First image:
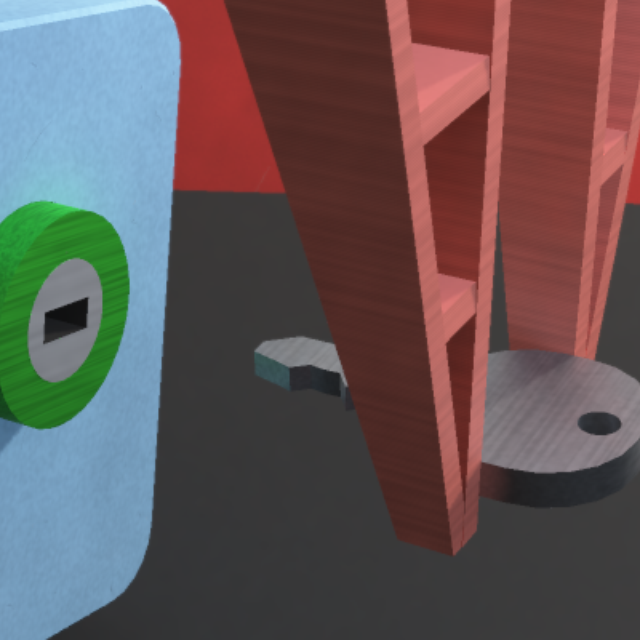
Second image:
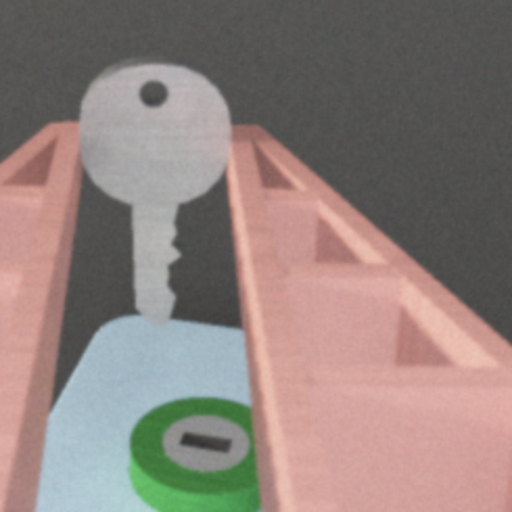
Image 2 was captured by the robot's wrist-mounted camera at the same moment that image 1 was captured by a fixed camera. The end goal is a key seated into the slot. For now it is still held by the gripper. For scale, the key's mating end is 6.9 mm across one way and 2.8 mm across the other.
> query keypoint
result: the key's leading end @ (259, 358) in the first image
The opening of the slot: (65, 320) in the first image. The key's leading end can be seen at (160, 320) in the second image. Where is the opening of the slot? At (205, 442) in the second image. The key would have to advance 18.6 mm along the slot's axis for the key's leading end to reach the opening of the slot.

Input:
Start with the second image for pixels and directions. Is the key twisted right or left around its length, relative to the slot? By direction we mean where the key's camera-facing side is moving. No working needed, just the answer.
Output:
Right

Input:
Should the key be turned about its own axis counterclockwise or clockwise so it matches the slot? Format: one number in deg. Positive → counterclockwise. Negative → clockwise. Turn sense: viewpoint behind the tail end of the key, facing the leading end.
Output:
-14

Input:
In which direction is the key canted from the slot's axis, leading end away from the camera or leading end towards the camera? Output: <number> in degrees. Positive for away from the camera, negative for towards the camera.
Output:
0

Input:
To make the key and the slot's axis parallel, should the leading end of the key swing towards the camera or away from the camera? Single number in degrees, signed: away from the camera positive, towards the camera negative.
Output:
0

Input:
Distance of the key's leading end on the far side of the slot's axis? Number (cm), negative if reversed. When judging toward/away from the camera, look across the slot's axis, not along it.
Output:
+0.3

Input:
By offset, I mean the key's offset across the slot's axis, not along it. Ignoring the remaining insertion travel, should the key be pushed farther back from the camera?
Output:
No.

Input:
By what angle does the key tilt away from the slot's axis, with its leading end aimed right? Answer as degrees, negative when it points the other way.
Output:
+2

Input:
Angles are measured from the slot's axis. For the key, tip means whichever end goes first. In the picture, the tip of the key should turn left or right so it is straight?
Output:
left

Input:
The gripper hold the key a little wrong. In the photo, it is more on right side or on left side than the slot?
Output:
Left side

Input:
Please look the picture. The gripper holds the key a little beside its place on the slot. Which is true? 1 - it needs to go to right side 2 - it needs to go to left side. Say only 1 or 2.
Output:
1

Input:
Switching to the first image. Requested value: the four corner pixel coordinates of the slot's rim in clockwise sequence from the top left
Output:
(44, 312), (88, 296), (86, 327), (43, 344)

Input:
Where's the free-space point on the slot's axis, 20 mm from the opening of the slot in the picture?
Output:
(232, 364)

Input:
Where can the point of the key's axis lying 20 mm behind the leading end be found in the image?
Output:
(442, 402)

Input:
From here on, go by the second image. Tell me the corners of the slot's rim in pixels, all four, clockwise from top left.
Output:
(184, 431), (233, 439), (228, 453), (178, 445)

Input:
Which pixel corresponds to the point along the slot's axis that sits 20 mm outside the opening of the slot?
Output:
(210, 324)

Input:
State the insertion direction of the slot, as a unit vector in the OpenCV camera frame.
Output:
[-0.02, 0.95, 0.32]

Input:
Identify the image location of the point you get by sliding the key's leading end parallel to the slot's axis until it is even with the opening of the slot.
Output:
(158, 427)

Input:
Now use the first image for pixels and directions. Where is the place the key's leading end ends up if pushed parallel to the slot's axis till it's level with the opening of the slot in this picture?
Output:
(108, 318)
